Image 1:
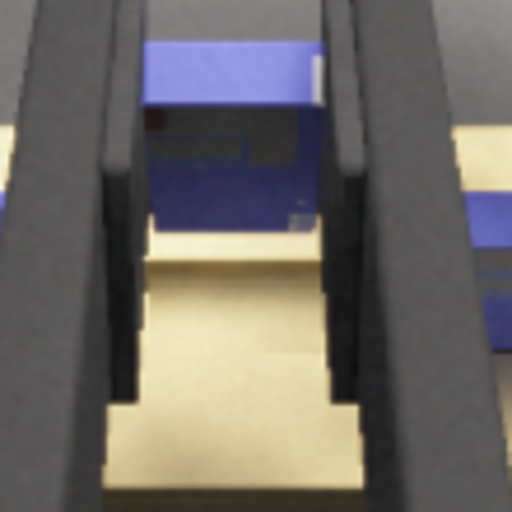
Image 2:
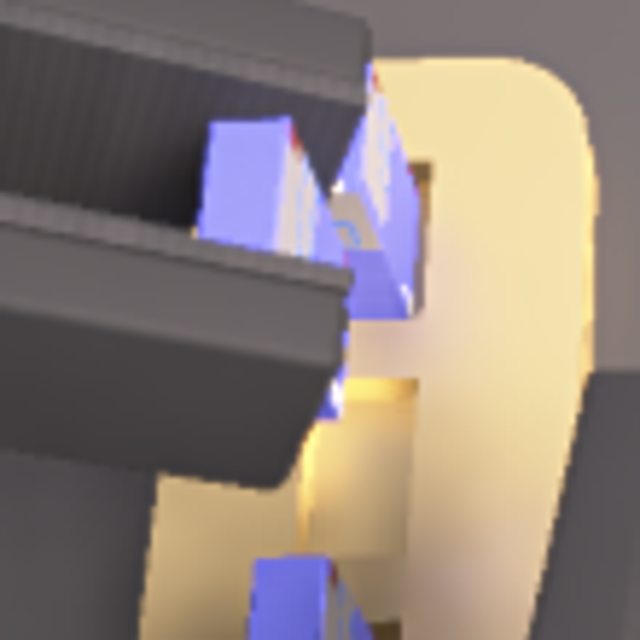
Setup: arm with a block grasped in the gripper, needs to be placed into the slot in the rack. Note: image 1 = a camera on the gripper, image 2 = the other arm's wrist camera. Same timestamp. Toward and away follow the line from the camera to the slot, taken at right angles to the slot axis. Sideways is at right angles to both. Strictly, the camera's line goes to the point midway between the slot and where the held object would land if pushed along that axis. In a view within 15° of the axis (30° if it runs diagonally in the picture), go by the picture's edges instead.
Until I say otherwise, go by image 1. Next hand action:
It's lined up and straight, so slide it straight in.
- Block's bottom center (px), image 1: [234, 205]
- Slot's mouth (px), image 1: [240, 306]
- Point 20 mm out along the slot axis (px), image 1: [241, 214]
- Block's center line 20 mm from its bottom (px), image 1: [233, 93]
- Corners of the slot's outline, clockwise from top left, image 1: [147, 259], [333, 259], [336, 353], [145, 353]
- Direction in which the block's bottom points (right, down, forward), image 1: [0.00, 0.53, 0.85]
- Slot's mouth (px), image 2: [357, 465]
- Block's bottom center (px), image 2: [312, 349]
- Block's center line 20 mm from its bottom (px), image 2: [251, 220]
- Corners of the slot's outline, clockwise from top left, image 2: [310, 380], [418, 377], [406, 554], [293, 558]
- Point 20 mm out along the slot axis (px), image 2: [307, 360]
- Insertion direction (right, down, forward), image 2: [0.01, 0.46, 0.89]
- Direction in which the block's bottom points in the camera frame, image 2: [0.01, 0.46, 0.89]
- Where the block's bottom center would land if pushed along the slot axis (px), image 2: [364, 459]
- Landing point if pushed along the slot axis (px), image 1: [234, 300]
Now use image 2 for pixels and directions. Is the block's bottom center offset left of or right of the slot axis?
Right
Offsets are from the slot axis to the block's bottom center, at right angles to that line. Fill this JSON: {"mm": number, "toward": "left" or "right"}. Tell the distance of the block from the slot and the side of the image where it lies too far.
{"mm": 0.8, "toward": "right"}
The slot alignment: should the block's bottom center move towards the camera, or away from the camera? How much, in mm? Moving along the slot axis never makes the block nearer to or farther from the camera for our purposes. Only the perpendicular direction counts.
Towards, 0.3 mm
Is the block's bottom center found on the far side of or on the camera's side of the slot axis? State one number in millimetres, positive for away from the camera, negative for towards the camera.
0.3
